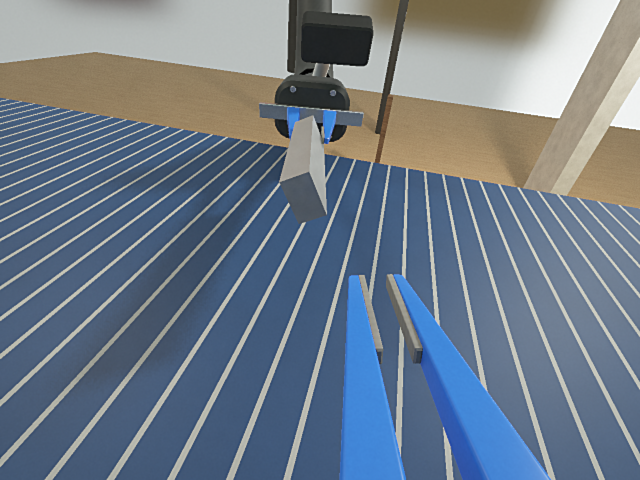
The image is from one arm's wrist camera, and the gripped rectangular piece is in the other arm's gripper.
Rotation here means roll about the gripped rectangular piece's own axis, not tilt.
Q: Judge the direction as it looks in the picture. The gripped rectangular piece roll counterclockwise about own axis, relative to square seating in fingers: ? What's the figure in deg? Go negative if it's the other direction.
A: 25

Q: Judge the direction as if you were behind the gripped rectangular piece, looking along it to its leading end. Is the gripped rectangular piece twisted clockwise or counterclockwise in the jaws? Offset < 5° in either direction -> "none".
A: Clockwise
